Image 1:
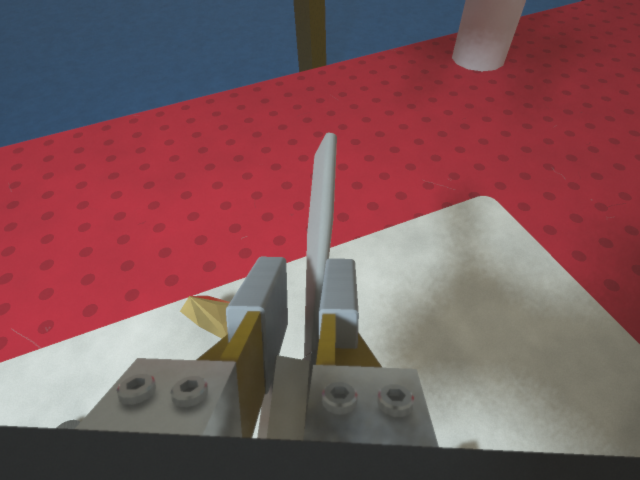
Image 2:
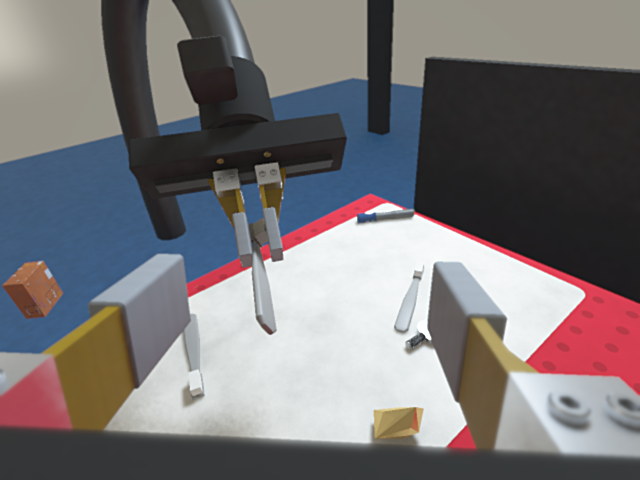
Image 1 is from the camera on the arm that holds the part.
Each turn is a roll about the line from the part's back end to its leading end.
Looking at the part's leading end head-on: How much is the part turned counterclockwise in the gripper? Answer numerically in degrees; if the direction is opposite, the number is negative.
24.9

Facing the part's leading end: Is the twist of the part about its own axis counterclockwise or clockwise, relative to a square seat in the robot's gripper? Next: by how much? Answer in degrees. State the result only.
counterclockwise, 24.9°

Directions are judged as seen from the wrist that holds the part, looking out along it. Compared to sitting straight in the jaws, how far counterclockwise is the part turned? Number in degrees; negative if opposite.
-24.9
